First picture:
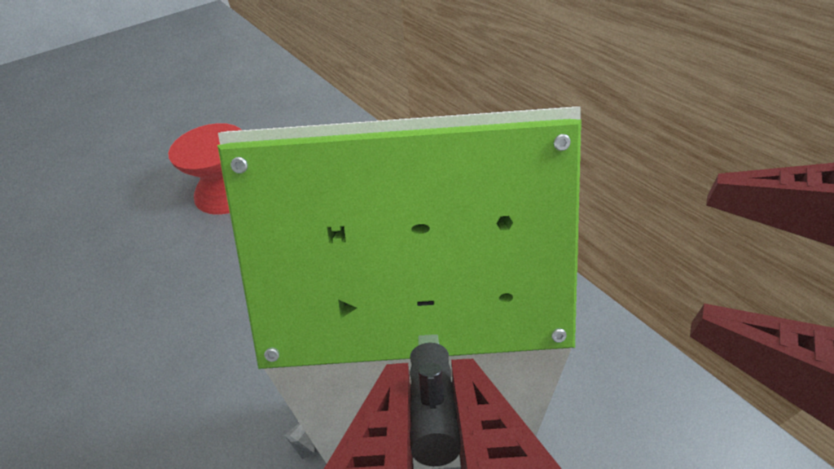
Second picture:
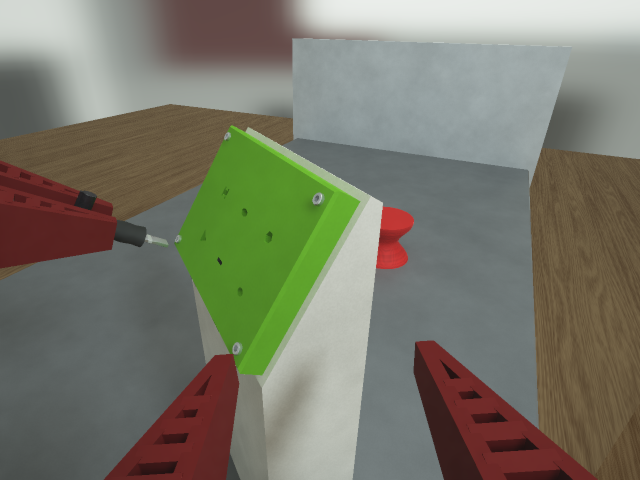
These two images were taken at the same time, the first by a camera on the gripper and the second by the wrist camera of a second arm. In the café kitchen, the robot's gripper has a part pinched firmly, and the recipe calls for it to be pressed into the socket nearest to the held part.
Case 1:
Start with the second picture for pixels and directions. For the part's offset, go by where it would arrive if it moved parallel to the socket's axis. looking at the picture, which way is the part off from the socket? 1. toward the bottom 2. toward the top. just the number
2
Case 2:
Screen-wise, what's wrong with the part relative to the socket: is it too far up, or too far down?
It's too far up on the screen.
